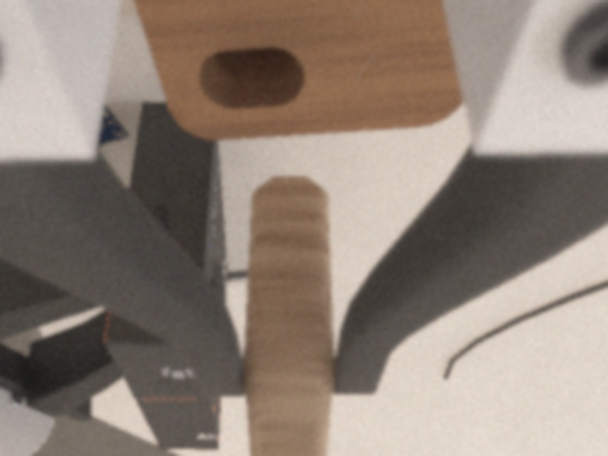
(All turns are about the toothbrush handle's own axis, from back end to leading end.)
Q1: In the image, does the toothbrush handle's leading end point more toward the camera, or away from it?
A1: Away
